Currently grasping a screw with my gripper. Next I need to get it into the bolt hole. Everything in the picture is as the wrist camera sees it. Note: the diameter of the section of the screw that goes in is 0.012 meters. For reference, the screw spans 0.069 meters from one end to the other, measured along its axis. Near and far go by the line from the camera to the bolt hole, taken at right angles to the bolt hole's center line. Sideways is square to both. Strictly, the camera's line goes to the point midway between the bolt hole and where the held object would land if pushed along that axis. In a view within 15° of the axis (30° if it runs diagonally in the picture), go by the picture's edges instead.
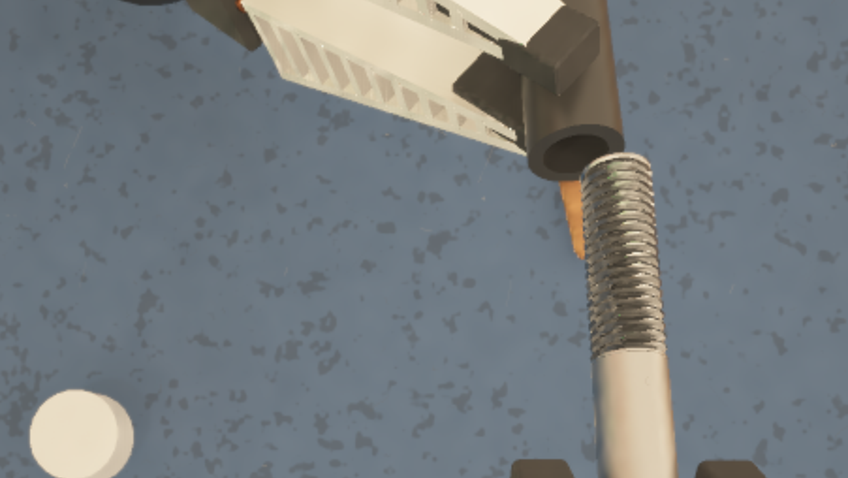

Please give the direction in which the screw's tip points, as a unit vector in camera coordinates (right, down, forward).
[0.05, -0.95, 0.31]
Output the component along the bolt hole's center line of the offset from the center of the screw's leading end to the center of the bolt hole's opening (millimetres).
11.1
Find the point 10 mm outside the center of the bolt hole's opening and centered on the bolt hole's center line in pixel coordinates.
(580, 200)
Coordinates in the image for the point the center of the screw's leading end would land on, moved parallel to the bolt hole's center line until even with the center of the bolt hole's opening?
(608, 118)
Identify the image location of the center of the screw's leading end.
(614, 171)
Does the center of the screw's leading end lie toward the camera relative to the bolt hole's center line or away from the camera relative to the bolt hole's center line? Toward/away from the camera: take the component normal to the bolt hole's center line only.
Toward
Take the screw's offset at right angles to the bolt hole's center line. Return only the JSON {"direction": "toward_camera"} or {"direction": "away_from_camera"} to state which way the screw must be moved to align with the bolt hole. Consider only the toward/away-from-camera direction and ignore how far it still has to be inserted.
{"direction": "away_from_camera"}
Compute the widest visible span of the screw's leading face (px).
71
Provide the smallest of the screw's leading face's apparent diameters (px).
38
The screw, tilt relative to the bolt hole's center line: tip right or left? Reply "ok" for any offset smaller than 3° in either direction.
ok
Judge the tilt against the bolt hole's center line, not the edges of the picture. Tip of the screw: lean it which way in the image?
Left
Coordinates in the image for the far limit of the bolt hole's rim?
(577, 172)
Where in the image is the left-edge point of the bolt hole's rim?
(542, 161)
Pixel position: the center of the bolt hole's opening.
(575, 154)
